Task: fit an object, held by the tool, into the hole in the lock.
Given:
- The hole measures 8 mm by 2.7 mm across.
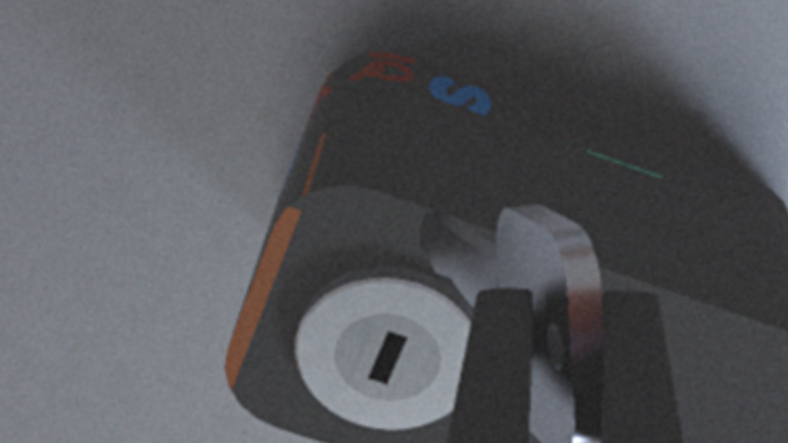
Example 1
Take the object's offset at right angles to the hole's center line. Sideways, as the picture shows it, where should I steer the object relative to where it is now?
Further left

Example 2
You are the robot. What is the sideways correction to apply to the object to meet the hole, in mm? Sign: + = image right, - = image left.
-2.4 mm

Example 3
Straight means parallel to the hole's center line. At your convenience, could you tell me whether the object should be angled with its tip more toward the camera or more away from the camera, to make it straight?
Toward

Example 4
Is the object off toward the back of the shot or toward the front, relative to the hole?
Toward the front

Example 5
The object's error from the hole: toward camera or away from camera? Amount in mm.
Toward camera, 21.3 mm.

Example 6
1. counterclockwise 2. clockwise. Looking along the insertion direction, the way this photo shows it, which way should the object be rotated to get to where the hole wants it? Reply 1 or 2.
2

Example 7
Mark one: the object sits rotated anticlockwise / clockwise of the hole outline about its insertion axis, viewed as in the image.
anticlockwise

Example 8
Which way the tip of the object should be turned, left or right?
It should be turned to the right.

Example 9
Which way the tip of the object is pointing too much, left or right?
It points too much to the left.

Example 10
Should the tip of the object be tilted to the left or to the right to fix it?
The tip should be tilted to the right.
